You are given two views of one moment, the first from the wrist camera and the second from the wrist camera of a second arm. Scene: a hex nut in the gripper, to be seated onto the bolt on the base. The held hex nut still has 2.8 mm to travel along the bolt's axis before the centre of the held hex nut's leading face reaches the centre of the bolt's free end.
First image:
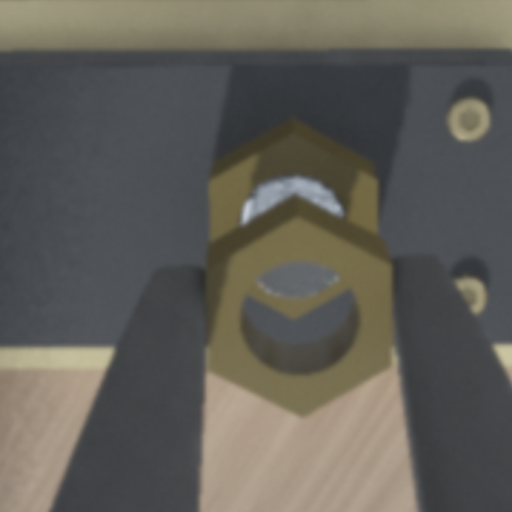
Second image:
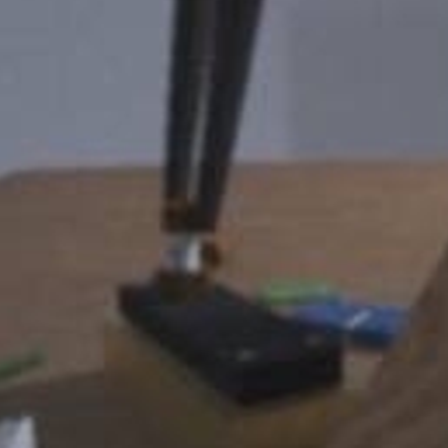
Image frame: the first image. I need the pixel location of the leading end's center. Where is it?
(297, 289)
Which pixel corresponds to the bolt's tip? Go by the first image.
(294, 248)
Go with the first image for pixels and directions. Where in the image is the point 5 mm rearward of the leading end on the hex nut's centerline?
(298, 306)
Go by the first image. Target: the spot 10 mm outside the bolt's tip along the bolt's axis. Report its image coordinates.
(296, 277)
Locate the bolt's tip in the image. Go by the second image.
(181, 240)
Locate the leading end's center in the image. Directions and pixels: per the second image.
(189, 230)
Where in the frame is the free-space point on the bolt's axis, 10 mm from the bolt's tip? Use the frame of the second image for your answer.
(179, 208)
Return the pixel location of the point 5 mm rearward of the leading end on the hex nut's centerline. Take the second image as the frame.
(189, 214)
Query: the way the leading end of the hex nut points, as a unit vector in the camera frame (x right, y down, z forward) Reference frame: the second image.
[0.02, 0.98, 0.20]
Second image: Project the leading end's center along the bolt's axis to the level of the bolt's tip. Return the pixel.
(190, 239)
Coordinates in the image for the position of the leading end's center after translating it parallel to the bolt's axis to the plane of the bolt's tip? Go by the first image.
(297, 281)
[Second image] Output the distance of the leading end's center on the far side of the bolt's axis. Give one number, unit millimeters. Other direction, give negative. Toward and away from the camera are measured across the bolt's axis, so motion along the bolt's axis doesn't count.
1
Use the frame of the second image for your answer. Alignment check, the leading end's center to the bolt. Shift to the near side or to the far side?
near side
